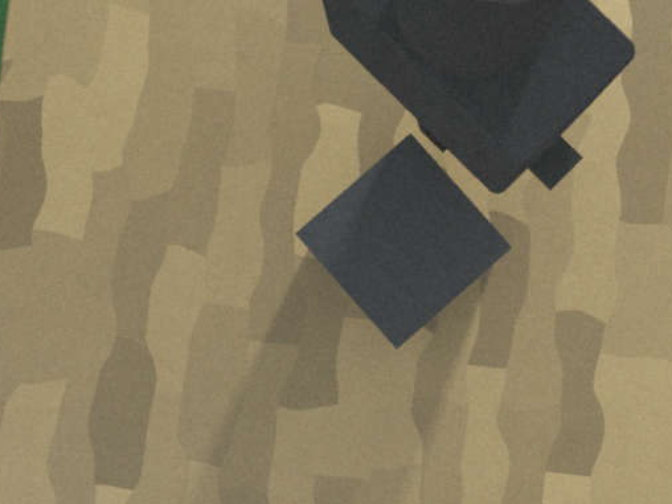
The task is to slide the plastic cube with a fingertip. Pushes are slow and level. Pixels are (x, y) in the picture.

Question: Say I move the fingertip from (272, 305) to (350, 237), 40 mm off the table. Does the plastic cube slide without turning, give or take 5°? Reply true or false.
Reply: false
